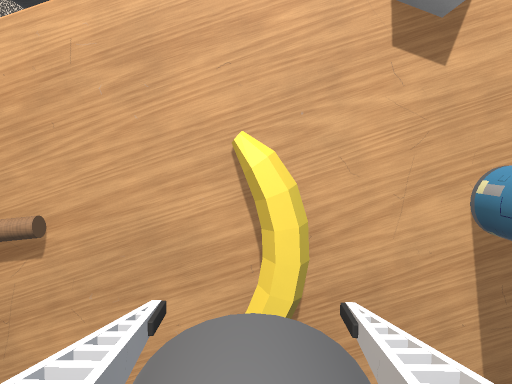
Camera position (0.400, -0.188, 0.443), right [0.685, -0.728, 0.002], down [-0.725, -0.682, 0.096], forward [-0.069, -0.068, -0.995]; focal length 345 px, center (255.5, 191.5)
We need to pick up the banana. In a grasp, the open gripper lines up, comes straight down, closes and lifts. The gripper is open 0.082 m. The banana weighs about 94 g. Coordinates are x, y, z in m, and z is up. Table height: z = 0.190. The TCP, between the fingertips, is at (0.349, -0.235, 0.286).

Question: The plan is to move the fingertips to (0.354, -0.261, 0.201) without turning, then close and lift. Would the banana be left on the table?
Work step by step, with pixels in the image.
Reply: Open fingertips: (228, 275) and (341, 277)
Their height above the table: 0.011 m
Way in: clear.
The fingers overlap it by 0.017 m from their tips.
Width at the pads: 0.033 m
Once gripped, the pads press on it about 10° from head-on.
Weight: about 94 g
Center of mass: (272, 257), 0.016 m horizontally from the middle of where it's gripped
The pads can hold that.
Answer: No.

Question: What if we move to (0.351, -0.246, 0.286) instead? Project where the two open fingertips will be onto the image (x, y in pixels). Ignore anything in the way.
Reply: (187, 319) and (359, 321)

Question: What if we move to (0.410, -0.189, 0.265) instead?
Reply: (189, 146) and (349, 148)

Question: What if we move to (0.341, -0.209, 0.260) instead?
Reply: (134, 265) and (285, 266)
